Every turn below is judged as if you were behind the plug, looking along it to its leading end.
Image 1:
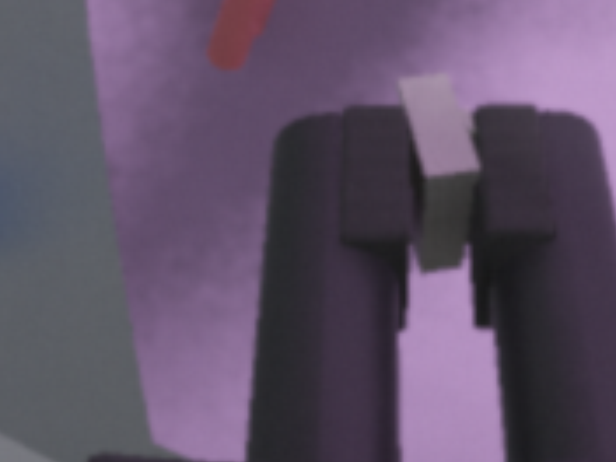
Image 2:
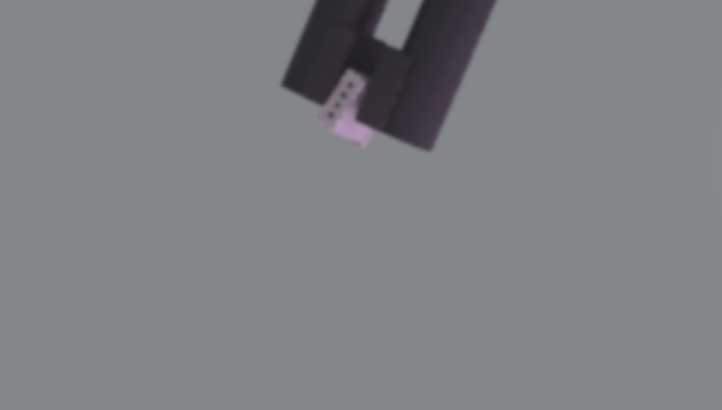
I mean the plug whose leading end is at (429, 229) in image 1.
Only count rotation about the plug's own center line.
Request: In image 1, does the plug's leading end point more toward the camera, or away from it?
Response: away
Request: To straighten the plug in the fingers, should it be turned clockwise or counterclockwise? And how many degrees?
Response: 10° clockwise
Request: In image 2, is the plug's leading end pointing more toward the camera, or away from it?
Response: toward
